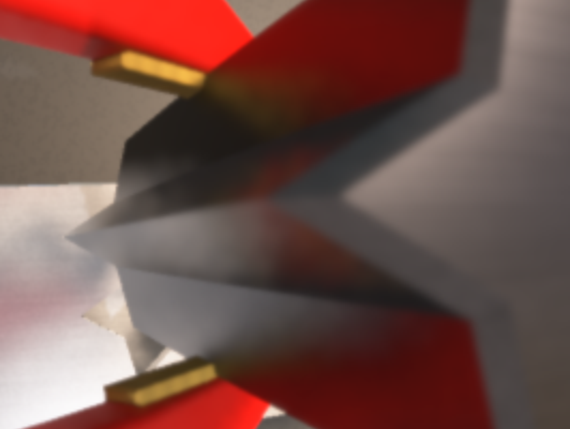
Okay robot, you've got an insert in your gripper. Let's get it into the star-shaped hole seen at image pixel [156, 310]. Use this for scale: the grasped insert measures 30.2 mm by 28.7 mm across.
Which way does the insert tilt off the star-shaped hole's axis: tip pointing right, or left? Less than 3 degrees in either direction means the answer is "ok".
ok
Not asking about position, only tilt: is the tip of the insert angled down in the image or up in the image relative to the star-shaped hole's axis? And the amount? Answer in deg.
1 degree down
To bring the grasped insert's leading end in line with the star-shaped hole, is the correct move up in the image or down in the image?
Down
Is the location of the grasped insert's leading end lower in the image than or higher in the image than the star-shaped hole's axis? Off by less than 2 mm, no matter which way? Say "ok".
Higher
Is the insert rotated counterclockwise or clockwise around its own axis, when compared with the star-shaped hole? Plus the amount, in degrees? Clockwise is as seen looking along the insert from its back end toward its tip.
0 degrees
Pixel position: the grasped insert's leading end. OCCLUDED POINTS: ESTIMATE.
[154, 232]
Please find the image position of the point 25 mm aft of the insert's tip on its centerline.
[192, 229]
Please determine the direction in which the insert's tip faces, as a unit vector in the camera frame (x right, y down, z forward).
[-0.60, 0.02, 0.80]
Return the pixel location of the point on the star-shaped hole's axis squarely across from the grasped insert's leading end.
[189, 326]
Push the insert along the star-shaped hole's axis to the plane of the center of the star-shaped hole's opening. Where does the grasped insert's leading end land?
[127, 233]
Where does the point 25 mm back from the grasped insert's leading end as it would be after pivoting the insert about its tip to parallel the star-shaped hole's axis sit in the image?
[192, 232]
